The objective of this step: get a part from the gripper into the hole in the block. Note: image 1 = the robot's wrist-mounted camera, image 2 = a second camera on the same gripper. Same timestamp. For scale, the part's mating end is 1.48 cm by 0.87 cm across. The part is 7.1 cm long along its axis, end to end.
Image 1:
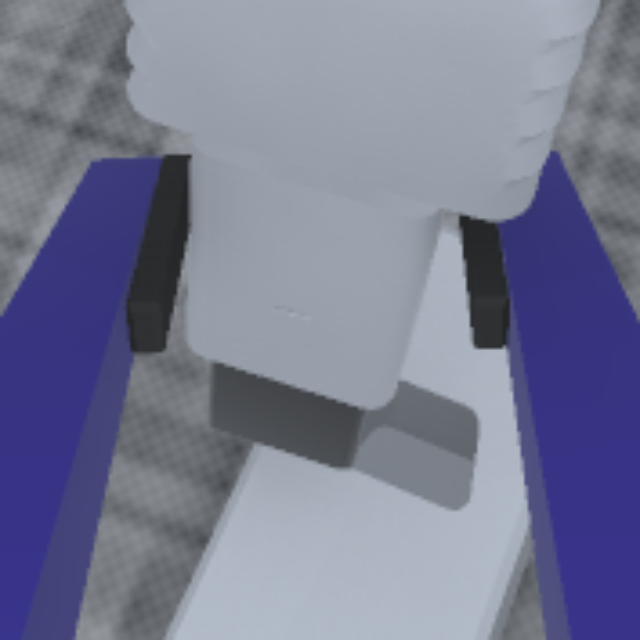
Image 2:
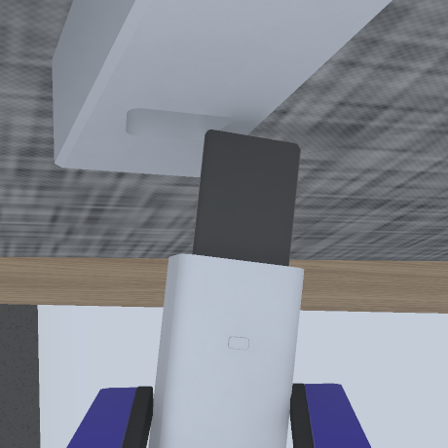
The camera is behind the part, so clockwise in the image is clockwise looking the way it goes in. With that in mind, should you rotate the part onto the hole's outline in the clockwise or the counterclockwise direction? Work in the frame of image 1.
Rotate it in the clockwise direction.
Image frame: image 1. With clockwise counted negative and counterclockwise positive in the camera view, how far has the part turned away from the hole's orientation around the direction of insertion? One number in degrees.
+7.4°
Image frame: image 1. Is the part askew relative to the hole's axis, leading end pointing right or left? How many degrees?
Left, 11.3°
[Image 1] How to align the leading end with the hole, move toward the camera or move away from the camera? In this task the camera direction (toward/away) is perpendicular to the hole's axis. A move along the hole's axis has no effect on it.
Toward
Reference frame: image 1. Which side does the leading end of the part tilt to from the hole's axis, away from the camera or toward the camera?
Toward
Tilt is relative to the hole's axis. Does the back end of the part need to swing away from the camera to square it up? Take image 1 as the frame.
No
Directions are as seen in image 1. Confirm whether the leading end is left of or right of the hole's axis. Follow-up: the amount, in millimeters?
Left, 10 mm
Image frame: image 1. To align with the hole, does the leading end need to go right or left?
Right
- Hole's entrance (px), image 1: (404, 434)
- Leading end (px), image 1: (290, 411)
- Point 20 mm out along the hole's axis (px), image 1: (394, 365)
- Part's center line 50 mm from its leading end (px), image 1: (336, 106)
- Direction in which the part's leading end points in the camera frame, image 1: [-0.09, 0.67, 0.74]
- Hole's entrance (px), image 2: (173, 126)
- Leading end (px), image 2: (247, 142)
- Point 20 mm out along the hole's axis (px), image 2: (180, 255)
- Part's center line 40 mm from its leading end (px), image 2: (220, 405)
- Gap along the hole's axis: 3 mm
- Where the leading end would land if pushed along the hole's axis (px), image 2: (246, 125)
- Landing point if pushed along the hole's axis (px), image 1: (293, 420)
